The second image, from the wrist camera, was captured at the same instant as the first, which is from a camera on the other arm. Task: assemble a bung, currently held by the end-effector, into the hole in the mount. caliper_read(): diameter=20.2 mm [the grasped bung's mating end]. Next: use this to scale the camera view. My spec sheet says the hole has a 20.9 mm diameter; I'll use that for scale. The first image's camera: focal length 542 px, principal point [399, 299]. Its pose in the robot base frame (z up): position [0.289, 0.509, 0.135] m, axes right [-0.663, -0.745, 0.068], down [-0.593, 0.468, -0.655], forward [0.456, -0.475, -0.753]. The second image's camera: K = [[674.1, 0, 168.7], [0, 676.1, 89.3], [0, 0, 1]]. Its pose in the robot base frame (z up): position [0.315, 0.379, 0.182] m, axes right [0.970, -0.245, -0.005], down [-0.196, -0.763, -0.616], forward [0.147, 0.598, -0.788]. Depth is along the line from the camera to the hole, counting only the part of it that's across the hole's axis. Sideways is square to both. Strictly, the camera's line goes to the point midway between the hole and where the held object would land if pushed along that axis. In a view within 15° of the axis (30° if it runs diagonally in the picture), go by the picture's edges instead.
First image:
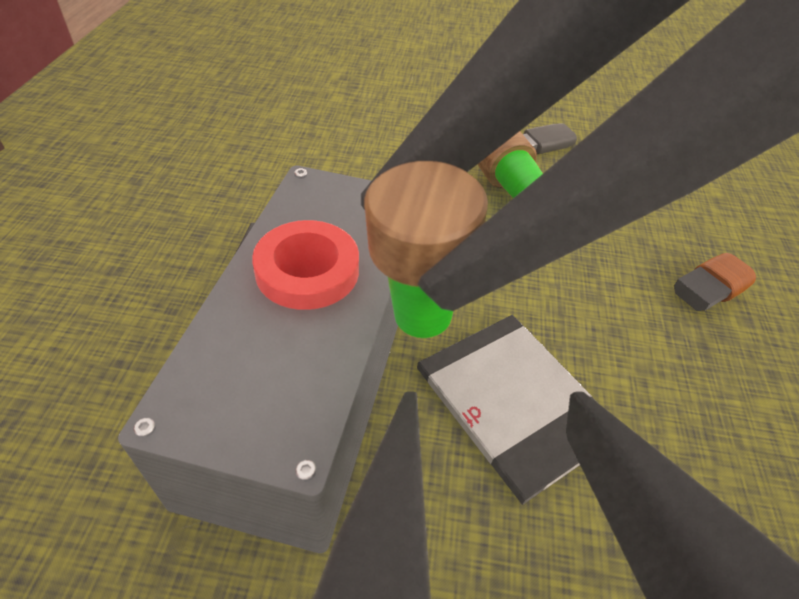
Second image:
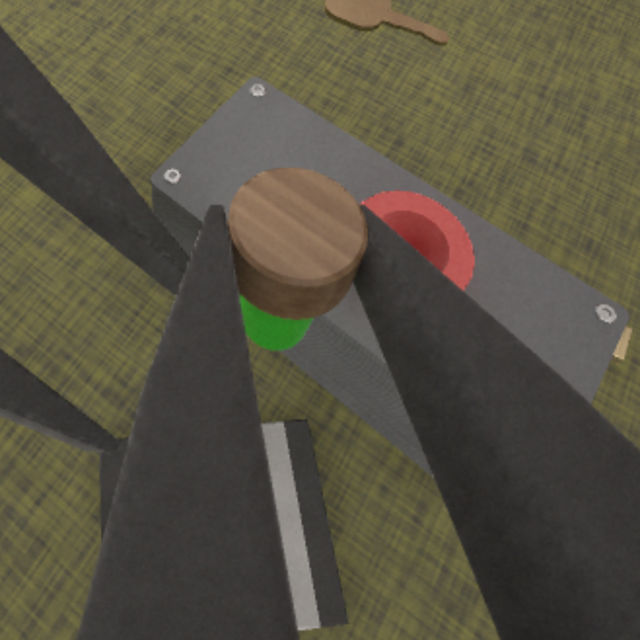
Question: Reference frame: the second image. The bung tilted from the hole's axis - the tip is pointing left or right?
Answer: Right

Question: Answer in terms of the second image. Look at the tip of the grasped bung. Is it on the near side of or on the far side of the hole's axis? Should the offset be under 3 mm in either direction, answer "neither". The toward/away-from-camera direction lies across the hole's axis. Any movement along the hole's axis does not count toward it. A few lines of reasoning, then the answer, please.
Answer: The second image: tip at [273, 317], hole at [410, 244]
The first image: tip at [423, 314], hole at [306, 254]
Let g be the gap along the axis, d the offset away from the second image's camera, and s the offset to the right in the second image
s ≈ -22.0 mm
In the second image it looks -33.9 mm out along the axis: 0.52 g + 0.85 d + 0.09 s = -33.9
In the first image it looks -19.8 mm out along the axis: 0.72 g + 0.18 d + 0.67 s = -19.8
Solving: g = 2.8 mm, d = -39.3 mm
Answer: Near side

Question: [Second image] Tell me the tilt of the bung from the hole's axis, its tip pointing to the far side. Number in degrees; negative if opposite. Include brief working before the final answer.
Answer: If it were straight, the bung would be seen about 21° from end-on
It's seen about 26° from end-on
Its rear end leans 26 - 21 = 5° to the far side, so its tip points to the near side
Answer: -5
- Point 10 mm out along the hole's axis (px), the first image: [304, 231]
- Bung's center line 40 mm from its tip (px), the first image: [425, 211]
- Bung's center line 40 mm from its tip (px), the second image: [295, 231]
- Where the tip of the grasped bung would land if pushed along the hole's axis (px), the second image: [272, 321]
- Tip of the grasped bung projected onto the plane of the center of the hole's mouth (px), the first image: [422, 320]
